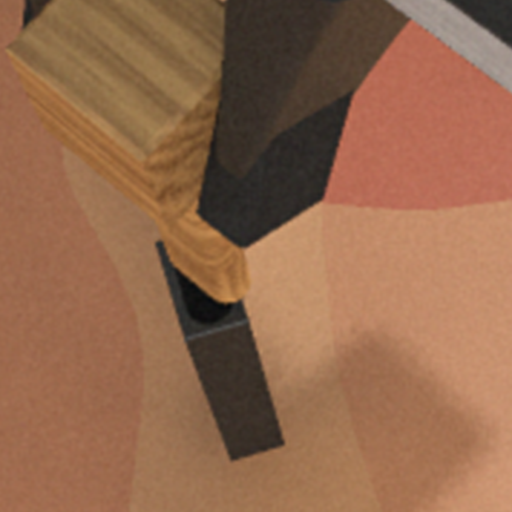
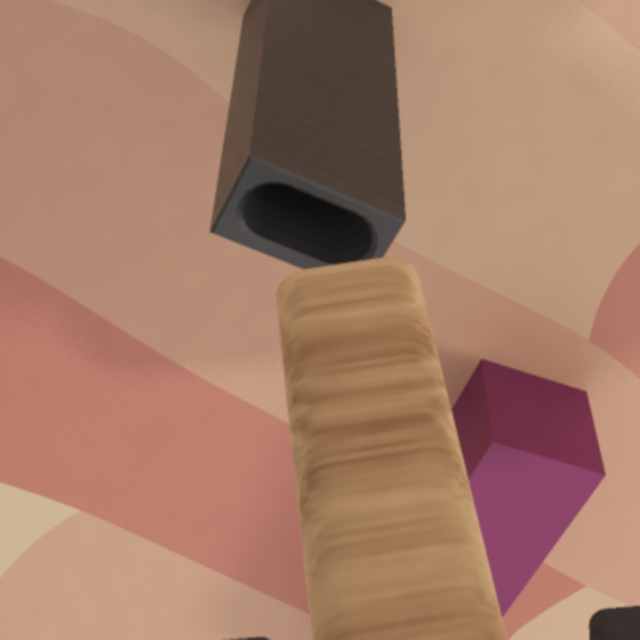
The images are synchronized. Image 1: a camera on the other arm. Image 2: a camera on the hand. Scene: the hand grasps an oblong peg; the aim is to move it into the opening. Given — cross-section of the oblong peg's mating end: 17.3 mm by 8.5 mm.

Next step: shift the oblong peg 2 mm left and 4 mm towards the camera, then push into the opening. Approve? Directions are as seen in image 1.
No. That move goes the wrong way. Swing the oblong peg's rear end 7 degrees away from the camera, pivoting on its tip. Turn it 32 degrees clockwise, as seen from its rear end. Move the oblong peg 2 mm left and 4 mm away from the camera. Then slide it straight in.
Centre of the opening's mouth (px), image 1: (201, 280)
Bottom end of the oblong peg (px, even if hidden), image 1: (209, 266)
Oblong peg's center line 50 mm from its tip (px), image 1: (172, 154)
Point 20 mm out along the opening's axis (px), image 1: (184, 230)
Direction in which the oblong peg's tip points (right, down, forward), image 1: [-0.04, 0.13, 0.99]
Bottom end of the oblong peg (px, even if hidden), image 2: (347, 288)
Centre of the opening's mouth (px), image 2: (307, 228)
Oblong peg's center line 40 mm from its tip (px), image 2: (394, 556)
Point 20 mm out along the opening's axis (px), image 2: (303, 325)
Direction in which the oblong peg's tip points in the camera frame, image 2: [-0.16, -0.66, 0.73]
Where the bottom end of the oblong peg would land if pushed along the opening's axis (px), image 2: (347, 227)
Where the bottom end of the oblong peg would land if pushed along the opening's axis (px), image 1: (219, 297)
